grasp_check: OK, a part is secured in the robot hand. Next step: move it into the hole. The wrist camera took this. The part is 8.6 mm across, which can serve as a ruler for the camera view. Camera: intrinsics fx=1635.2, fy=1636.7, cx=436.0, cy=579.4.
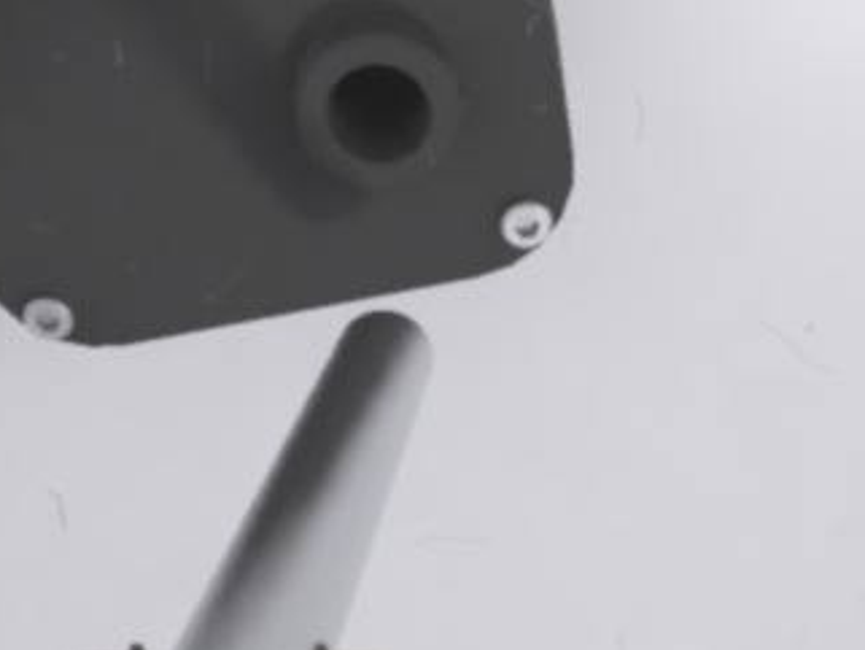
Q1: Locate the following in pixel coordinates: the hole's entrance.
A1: x=377, y=116
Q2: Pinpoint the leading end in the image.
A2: x=384, y=357
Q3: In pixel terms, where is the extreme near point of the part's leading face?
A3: x=389, y=310
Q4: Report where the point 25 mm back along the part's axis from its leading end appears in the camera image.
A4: x=338, y=463
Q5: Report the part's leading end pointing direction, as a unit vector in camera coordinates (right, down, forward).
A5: [0.11, -0.43, 0.90]
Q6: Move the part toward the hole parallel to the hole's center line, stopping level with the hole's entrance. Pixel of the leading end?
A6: x=388, y=271
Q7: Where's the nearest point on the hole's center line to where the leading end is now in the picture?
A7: x=373, y=197
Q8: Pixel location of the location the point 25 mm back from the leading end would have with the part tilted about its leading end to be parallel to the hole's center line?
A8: x=377, y=546
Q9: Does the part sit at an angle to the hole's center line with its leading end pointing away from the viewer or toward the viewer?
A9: Away
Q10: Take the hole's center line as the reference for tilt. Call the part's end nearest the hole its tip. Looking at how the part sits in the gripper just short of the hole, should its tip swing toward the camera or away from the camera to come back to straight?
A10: Its tip should swing 15.9° toward the camera.
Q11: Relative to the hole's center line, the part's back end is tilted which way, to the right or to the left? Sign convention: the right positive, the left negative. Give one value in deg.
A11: -7.1
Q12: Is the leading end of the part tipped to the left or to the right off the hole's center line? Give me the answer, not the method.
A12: Right
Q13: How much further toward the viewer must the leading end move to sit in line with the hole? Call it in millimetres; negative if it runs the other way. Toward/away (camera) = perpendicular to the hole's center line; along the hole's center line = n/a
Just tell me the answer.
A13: 15
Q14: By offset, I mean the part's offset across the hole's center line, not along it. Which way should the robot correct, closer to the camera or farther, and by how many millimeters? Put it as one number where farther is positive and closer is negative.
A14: -15 mm
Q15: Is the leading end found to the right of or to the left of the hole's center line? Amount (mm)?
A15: 2 mm right
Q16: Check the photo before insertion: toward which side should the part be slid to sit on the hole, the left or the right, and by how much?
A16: The left, 2 mm
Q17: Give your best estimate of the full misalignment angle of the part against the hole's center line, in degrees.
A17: 17.4
